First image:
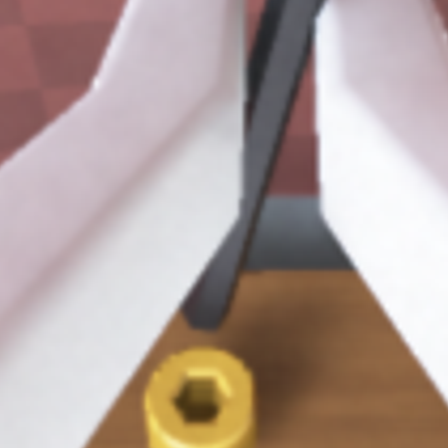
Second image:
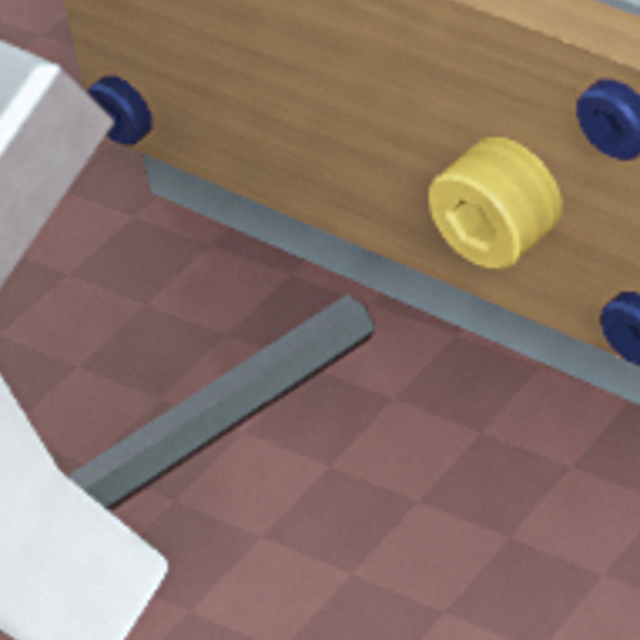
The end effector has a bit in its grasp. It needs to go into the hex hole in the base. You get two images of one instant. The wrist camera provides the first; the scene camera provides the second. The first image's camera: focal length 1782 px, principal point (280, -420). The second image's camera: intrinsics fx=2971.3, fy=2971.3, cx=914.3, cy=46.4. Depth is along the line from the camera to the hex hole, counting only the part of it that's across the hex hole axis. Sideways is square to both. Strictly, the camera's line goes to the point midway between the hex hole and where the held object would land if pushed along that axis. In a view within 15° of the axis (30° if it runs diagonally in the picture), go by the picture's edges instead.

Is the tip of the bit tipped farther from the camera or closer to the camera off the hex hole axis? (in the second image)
closer
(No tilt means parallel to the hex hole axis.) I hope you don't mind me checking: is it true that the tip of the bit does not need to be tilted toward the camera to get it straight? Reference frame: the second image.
Yes
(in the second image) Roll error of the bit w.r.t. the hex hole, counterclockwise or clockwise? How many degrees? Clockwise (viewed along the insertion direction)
1° clockwise
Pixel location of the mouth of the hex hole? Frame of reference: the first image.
(201, 396)
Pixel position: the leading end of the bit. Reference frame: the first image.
(203, 311)
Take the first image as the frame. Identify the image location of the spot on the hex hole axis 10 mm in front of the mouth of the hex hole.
(198, 335)
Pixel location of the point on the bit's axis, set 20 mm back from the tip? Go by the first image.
(246, 166)
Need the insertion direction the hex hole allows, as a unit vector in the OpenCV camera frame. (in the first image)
[0.00, 0.80, 0.61]
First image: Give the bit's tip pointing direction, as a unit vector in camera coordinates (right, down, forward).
[-0.19, 0.79, 0.58]
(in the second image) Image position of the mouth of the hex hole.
(471, 224)
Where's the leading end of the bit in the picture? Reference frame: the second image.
(361, 315)
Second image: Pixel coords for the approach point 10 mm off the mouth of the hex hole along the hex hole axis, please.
(394, 292)
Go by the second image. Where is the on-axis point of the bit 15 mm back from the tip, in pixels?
(210, 414)
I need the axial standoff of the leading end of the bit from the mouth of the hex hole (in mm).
13.4
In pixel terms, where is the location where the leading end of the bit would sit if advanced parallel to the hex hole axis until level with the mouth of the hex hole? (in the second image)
(466, 222)
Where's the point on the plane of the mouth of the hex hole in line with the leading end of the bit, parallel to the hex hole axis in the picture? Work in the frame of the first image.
(207, 395)
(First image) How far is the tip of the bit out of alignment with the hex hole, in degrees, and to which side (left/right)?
11 degrees, left
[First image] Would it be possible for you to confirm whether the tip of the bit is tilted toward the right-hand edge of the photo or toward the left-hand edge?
It is tilted toward the left-hand edge.
